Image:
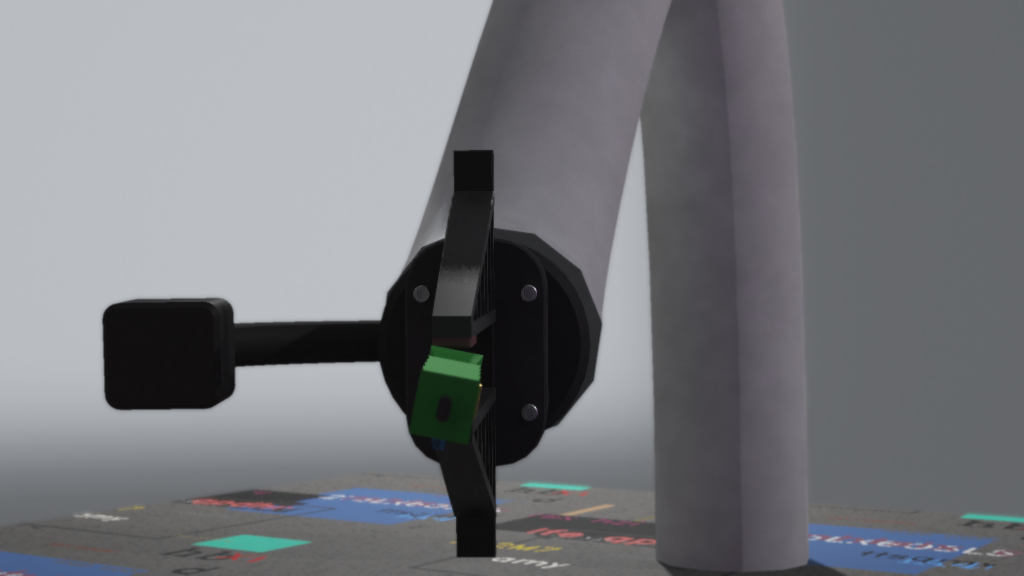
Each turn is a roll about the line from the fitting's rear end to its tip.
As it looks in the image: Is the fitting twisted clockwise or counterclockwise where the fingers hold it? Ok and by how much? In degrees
Clockwise, 11.4°

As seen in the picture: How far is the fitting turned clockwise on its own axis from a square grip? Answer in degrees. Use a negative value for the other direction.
11.4
